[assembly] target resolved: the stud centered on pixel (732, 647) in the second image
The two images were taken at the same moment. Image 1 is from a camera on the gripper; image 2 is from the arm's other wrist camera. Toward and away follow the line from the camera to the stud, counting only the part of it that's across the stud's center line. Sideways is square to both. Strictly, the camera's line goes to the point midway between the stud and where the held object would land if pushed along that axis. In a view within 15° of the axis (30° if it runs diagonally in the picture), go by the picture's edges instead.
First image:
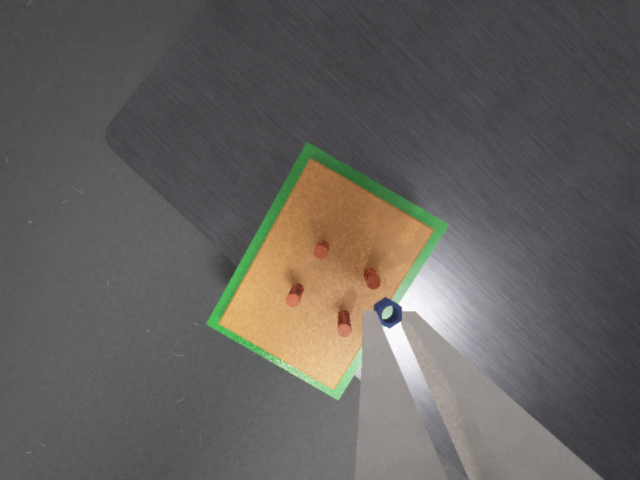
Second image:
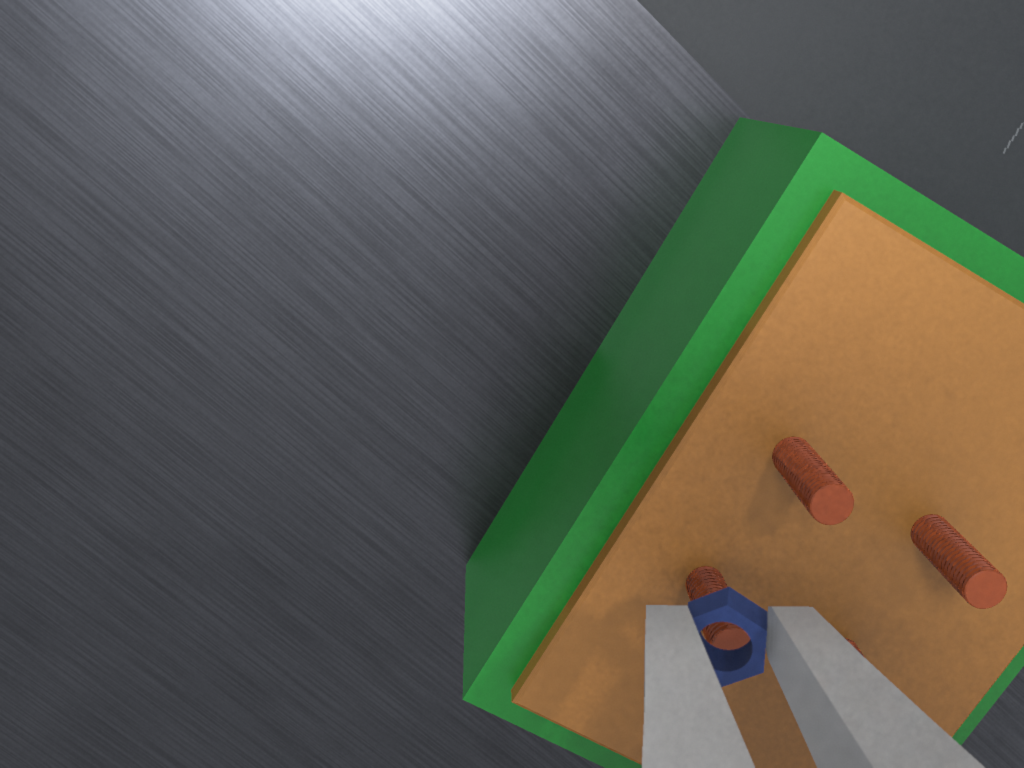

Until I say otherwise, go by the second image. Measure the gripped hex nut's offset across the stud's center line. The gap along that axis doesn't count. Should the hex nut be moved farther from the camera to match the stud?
Yes

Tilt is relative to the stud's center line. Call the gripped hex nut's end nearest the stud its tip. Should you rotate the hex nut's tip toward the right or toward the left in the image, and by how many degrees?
Toward the left, 14°

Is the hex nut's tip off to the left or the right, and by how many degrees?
The right, 14°
